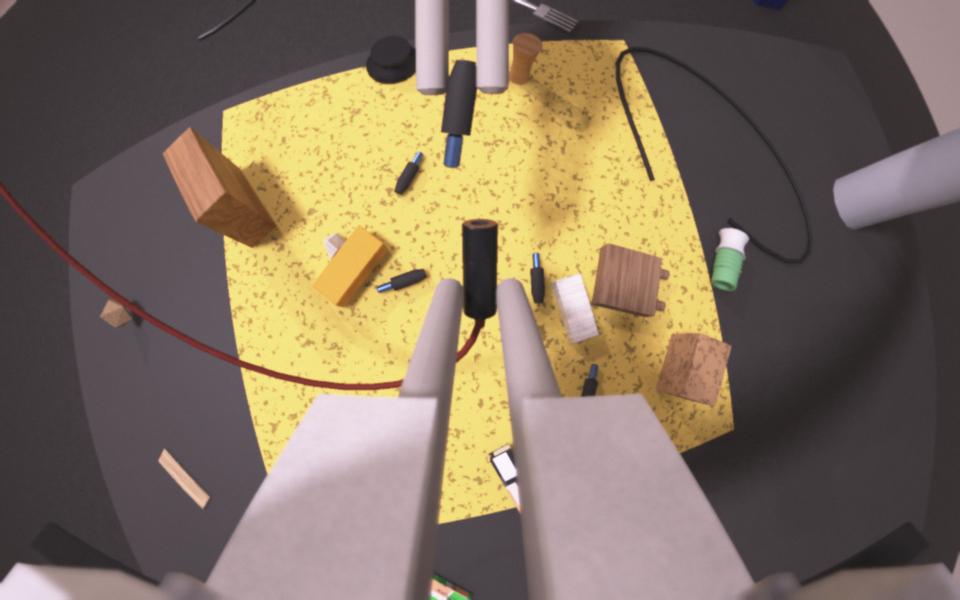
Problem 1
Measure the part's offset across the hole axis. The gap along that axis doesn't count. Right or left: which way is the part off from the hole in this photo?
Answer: It's off to the left.
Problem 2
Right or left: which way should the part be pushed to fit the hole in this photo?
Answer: It should be pushed to the right.
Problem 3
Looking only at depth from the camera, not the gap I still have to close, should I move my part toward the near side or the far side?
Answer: Toward the near side.
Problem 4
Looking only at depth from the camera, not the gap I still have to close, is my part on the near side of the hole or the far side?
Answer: It's on the far side.
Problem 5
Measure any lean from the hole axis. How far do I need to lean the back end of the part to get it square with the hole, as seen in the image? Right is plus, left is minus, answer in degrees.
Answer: -8°
